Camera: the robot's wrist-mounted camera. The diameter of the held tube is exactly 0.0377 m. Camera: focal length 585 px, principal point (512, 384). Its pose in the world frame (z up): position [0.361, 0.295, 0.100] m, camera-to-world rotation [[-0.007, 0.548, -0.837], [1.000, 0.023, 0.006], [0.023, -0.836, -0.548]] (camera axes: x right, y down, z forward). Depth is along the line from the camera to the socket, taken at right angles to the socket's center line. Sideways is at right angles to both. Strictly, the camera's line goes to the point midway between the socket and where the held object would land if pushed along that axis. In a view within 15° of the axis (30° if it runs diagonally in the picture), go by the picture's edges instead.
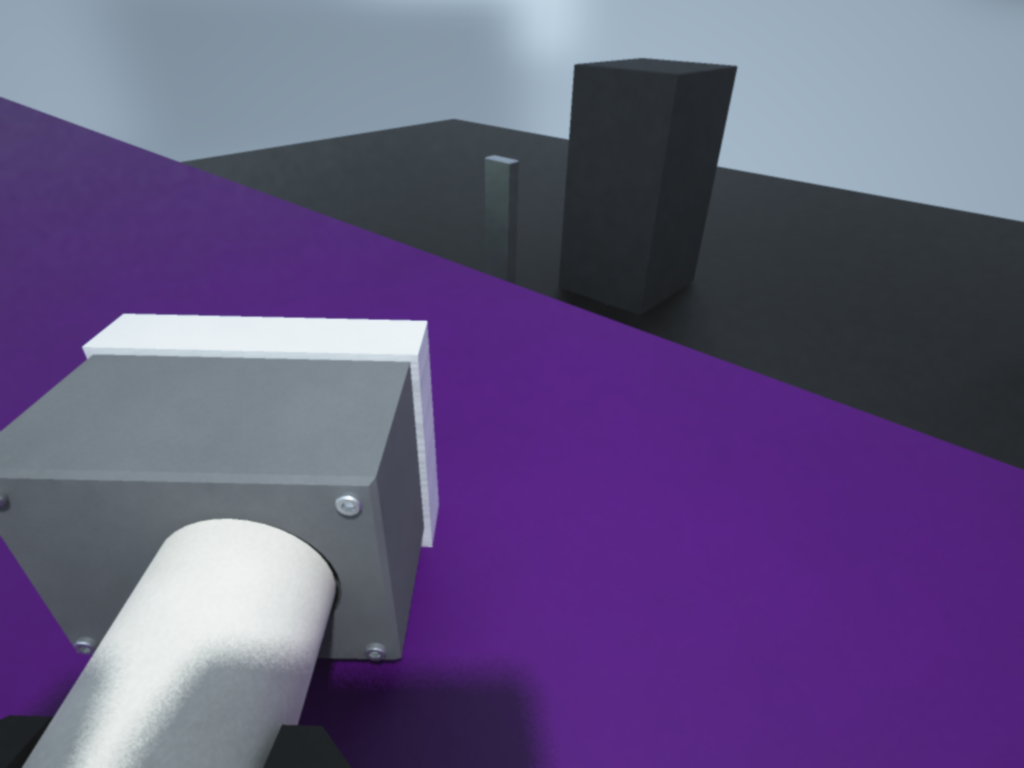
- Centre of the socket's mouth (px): (251, 582)
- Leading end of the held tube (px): (248, 579)
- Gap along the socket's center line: 0 mm
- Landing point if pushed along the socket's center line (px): (249, 578)
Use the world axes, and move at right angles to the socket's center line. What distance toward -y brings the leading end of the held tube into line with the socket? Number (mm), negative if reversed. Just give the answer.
0
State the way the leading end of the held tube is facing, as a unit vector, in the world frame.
[-1.00, -0.01, 0.00]
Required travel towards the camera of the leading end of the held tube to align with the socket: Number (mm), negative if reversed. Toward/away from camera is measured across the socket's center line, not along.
-1
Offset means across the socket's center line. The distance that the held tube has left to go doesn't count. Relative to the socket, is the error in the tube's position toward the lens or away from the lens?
Toward the lens
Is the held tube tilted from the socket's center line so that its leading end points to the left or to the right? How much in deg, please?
0.8 degrees left
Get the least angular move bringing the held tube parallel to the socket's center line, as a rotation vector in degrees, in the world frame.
[0, 0, -1]
